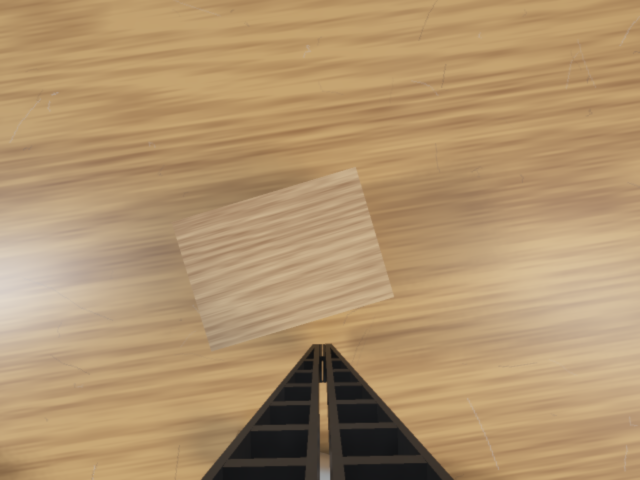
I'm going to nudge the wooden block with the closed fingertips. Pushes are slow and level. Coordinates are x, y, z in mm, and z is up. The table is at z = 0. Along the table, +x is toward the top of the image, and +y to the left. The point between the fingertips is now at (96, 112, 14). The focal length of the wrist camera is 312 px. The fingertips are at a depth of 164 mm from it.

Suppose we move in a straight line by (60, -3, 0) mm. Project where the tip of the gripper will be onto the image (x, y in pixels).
(328, 241)

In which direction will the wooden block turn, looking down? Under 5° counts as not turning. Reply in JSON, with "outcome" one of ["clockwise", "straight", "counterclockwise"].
{"outcome": "counterclockwise"}

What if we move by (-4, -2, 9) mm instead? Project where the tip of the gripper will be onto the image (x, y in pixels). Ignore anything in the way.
(325, 372)

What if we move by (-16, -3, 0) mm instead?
(328, 385)

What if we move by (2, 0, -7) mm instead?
(322, 348)
